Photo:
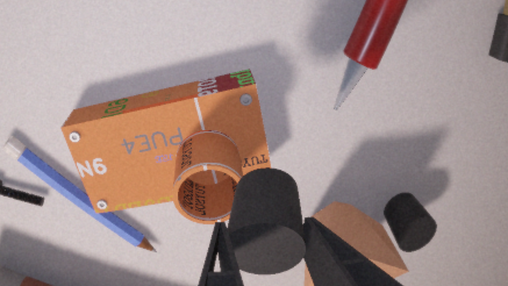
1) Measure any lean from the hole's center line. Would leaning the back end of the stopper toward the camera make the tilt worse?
No

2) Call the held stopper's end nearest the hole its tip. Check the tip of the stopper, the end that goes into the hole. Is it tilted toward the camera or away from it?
Toward the camera

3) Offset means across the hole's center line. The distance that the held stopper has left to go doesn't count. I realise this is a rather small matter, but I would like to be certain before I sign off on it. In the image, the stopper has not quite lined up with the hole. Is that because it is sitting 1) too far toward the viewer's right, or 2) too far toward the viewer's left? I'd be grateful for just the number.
1

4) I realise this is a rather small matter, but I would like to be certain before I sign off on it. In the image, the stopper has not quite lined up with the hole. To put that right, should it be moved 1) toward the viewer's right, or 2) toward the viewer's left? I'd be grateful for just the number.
2

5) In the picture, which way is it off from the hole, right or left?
right

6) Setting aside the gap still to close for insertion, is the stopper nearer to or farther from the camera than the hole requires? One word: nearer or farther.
nearer

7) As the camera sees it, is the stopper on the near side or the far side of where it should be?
the near side

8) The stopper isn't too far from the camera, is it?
No, it isn't.

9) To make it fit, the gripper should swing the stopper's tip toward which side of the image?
Left

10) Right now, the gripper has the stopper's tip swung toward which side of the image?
Right

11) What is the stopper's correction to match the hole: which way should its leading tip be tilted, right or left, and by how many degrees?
Left, 9.8 degrees
